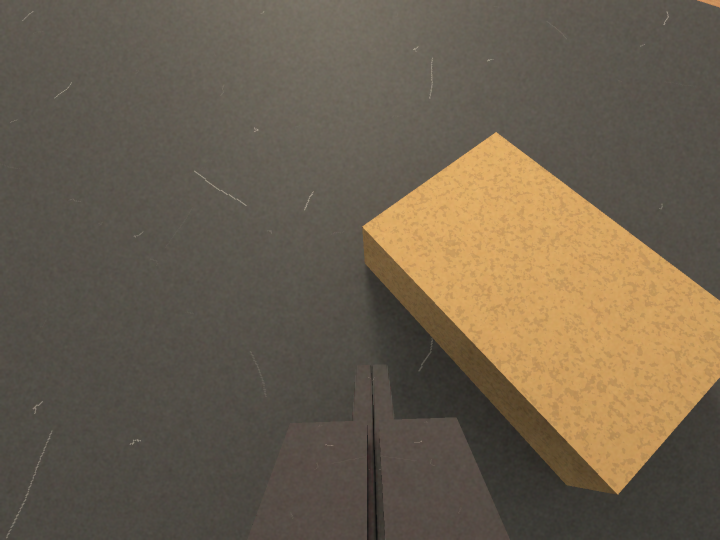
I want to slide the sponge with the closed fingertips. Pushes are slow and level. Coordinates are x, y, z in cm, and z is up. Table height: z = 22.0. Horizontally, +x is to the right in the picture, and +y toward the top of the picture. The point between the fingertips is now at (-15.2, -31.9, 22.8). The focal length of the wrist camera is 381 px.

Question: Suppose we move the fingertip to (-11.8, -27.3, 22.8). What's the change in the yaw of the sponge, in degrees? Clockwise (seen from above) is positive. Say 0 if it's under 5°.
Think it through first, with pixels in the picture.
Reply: The push goes from (373, 399) to (467, 256).
In the picture, it goes mostly up.
The center of mass is at (527, 291). Projected to the push's height, it's at (522, 296).
The push's line passes left of the center of mass.
Pushing up, left of the center of mass, turns it clockwise.
Answer: 31

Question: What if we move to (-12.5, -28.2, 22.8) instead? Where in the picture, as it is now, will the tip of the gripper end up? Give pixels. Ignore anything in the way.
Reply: (451, 280)
